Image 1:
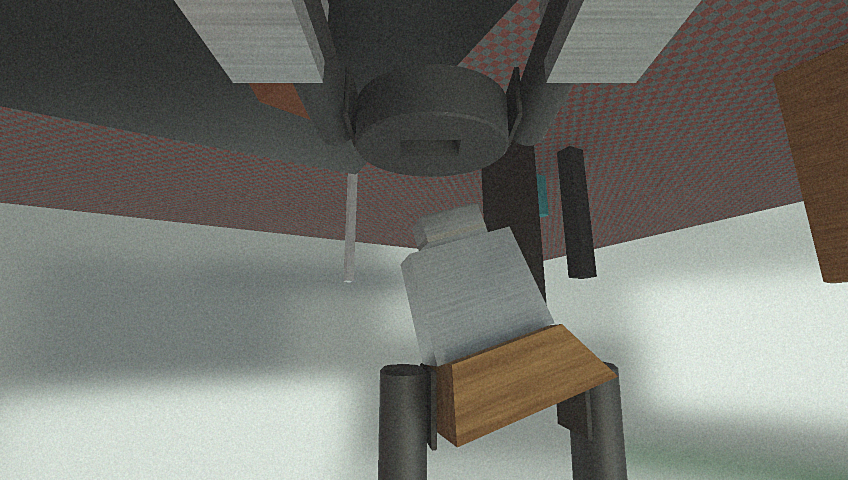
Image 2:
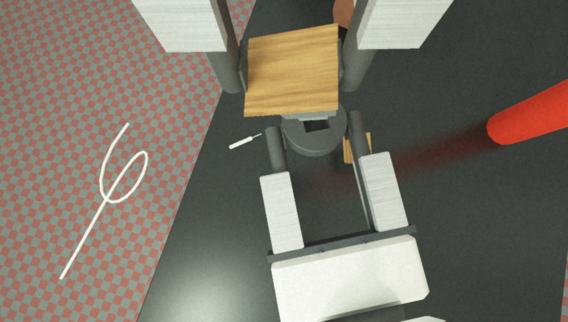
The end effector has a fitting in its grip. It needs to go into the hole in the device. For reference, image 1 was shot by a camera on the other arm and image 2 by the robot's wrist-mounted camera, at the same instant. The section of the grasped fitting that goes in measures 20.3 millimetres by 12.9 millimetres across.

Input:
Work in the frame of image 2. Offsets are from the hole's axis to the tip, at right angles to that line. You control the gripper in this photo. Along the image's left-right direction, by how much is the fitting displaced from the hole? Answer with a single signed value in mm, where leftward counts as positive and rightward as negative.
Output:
+4.0 mm
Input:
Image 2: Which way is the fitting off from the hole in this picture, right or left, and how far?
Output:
Left, 4.0 mm
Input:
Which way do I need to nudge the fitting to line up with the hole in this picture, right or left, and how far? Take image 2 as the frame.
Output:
Right, 4.0 mm
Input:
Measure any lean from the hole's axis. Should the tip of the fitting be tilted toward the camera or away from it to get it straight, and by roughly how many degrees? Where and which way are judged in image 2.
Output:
Toward the camera, 8°
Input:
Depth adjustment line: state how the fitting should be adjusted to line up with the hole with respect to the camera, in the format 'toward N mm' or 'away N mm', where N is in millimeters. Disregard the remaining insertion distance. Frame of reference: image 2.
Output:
away 2.1 mm
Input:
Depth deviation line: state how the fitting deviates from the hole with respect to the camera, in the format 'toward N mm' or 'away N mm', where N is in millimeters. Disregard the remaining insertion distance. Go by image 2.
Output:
toward 2.1 mm
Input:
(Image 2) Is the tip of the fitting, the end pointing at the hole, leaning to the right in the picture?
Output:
Yes
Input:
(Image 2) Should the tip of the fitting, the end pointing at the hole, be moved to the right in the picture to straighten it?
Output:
No
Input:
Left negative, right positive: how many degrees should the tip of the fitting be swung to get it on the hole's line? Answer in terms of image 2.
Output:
-16°
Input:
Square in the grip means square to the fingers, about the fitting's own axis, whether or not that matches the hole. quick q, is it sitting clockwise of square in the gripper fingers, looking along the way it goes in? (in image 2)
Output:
yes
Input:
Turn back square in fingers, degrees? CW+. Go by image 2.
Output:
-3°
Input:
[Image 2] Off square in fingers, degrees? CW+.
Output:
+3°
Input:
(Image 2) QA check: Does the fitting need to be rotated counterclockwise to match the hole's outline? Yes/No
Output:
Yes
